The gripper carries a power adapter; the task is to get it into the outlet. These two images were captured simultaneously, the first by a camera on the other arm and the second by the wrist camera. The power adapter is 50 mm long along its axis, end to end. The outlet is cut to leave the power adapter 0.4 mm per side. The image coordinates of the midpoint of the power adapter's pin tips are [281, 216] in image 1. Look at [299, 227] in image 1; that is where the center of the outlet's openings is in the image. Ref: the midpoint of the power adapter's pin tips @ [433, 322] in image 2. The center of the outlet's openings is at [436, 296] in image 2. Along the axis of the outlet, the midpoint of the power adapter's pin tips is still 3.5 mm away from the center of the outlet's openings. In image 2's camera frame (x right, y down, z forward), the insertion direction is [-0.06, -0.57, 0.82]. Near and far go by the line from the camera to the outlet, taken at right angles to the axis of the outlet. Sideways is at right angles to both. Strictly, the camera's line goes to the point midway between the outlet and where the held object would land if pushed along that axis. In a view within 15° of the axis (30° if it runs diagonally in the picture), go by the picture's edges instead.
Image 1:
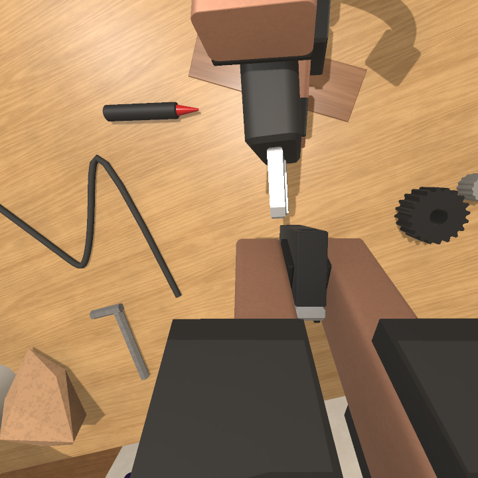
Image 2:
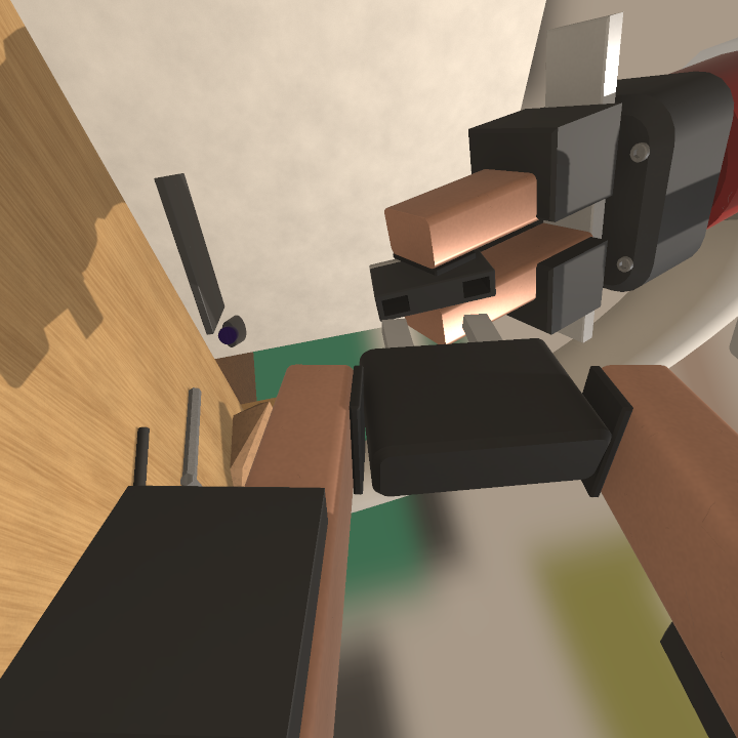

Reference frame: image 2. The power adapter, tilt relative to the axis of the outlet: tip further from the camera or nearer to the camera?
Nearer

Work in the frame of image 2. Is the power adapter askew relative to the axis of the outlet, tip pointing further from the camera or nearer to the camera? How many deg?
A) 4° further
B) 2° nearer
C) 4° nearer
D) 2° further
C

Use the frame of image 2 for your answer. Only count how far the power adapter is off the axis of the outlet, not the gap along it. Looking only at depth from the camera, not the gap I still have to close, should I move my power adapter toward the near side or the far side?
Toward the near side.

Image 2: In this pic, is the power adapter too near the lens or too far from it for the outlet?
Too far

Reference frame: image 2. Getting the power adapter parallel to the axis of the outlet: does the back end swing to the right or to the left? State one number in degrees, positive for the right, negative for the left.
0

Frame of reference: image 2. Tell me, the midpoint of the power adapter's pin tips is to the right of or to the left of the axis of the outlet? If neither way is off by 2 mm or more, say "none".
Left

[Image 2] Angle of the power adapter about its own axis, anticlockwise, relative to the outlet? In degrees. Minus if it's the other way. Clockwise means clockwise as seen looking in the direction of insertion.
-11

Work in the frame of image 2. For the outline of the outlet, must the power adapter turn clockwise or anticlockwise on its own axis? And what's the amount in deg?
11° anticlockwise

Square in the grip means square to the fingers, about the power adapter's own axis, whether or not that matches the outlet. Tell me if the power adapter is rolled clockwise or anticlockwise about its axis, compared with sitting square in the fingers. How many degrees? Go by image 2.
0°

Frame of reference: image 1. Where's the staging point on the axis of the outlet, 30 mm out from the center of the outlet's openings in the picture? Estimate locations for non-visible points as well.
[301, 127]

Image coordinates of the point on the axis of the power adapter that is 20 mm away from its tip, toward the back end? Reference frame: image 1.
[277, 151]

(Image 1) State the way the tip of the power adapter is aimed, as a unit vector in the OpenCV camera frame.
[0.07, 0.99, 0.12]

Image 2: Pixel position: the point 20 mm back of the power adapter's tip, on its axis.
[452, 367]

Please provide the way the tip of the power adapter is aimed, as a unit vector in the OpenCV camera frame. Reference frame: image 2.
[-0.09, -0.62, 0.78]

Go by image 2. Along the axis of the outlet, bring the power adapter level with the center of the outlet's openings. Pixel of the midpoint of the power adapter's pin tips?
[431, 315]

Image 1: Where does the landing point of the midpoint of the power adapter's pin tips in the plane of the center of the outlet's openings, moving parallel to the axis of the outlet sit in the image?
[281, 227]

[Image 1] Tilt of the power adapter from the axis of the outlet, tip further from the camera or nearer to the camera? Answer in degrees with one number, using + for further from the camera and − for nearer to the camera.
+2

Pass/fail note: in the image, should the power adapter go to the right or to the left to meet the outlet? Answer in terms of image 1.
To the right
